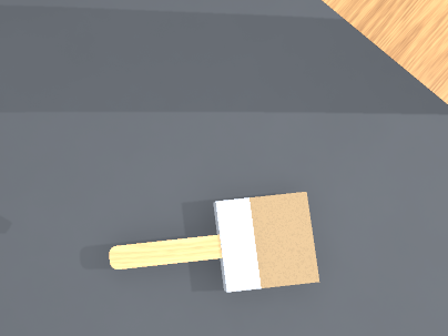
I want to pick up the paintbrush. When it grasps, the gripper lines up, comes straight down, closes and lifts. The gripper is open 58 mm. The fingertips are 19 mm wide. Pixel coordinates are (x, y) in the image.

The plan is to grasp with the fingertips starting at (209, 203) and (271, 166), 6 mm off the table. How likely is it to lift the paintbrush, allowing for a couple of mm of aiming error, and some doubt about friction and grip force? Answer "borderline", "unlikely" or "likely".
unlikely
